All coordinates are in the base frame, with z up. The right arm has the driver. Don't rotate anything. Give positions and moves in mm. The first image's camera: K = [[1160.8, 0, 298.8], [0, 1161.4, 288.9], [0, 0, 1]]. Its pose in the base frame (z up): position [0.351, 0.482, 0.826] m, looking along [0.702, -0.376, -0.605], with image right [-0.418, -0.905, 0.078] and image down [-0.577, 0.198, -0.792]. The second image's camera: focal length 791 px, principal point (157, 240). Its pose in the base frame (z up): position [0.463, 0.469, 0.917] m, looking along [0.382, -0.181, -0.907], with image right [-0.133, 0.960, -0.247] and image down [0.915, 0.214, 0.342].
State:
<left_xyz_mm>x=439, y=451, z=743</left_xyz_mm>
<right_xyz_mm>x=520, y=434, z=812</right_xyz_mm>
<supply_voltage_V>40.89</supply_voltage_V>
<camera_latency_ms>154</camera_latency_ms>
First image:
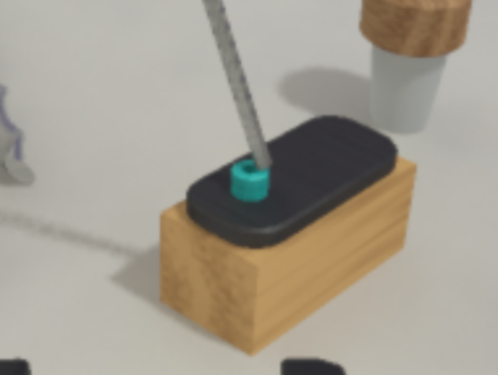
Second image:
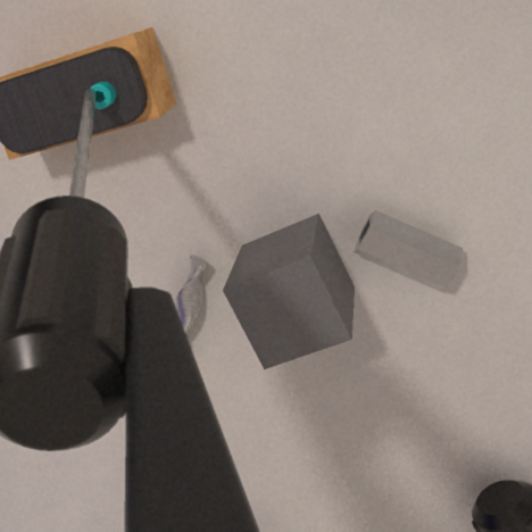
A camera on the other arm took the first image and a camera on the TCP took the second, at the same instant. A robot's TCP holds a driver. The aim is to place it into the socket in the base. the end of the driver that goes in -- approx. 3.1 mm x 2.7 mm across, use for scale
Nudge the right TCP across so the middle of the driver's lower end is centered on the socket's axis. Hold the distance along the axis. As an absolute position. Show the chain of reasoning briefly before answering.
Now at x=520, y=434, z=812
Move by x=1, y=2, z=0
x: 520 + 1 = 521
y: 434 + 2 = 436
z: 812 + 0 = 812
So: x=521, y=436, z=812
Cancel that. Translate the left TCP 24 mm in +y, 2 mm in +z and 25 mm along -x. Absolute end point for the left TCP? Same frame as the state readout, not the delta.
x=414, y=475, z=745
